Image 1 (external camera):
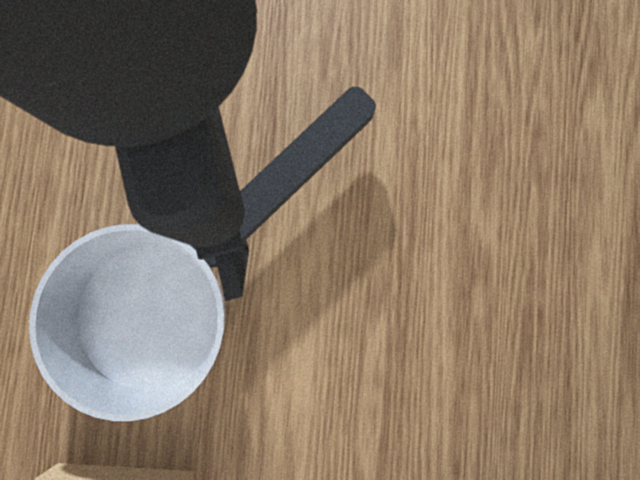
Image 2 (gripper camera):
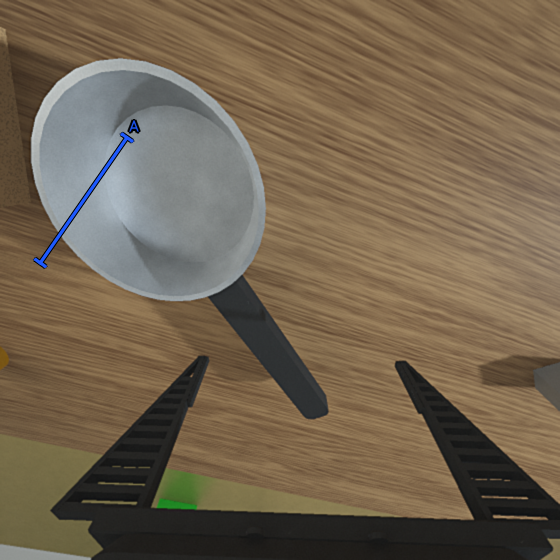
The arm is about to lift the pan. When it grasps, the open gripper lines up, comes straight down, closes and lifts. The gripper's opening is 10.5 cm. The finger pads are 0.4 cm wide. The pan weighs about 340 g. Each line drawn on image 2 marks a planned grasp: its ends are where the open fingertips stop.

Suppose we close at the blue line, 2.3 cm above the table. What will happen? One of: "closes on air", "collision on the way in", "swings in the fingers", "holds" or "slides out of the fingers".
swings in the fingers
